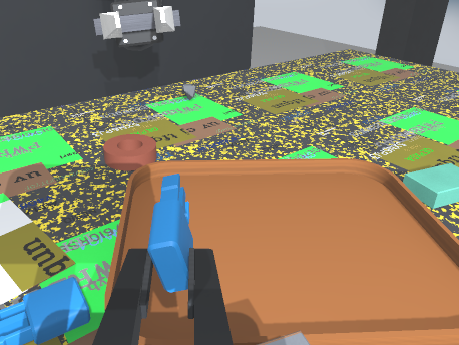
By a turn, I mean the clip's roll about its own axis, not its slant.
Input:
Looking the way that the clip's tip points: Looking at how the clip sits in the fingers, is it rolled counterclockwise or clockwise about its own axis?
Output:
Counterclockwise
